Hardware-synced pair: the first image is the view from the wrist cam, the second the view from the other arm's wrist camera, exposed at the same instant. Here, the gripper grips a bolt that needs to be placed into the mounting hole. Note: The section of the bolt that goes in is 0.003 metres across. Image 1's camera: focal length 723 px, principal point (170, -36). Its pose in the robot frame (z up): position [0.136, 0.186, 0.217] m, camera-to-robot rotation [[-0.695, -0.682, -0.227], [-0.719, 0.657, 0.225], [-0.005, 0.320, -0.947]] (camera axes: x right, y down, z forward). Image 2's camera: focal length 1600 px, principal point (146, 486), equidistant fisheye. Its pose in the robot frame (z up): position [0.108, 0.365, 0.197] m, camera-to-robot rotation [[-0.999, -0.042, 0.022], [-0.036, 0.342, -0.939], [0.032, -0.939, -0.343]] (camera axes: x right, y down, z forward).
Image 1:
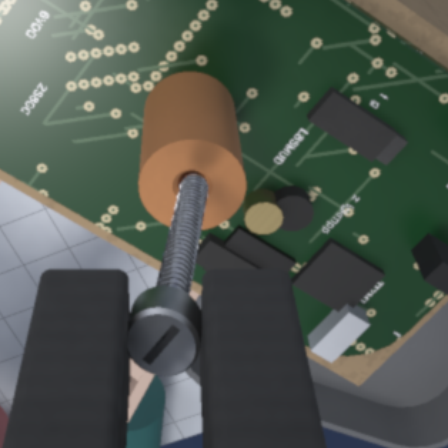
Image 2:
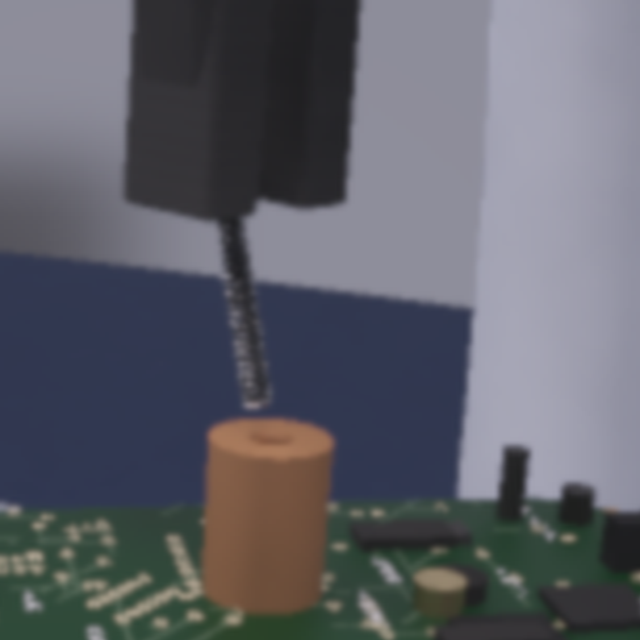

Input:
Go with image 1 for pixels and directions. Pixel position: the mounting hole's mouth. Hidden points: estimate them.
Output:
(192, 186)
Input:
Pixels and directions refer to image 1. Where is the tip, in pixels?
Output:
(194, 186)
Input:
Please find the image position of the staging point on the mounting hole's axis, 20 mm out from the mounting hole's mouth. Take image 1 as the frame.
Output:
(197, 329)
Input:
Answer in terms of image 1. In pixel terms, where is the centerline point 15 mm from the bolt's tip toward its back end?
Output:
(177, 269)
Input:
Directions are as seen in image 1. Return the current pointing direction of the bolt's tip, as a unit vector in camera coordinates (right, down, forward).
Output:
[0.13, -0.18, 0.97]
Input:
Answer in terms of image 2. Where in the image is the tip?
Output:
(257, 402)
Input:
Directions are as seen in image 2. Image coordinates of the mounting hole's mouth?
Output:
(271, 438)
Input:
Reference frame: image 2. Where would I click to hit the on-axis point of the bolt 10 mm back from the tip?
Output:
(242, 303)
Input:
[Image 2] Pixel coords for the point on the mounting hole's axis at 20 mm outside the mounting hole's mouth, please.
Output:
(283, 235)
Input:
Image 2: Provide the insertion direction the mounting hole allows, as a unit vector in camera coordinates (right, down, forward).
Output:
[-0.03, 0.94, 0.34]
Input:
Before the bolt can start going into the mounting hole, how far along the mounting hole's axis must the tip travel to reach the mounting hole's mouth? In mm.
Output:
3.1 mm
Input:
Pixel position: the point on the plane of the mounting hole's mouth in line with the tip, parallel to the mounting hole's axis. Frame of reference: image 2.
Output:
(255, 432)
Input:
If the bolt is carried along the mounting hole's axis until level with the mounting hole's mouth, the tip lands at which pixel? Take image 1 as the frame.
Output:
(194, 169)
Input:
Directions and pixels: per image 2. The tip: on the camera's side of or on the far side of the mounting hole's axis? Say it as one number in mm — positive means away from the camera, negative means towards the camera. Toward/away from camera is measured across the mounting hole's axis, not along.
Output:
1.6
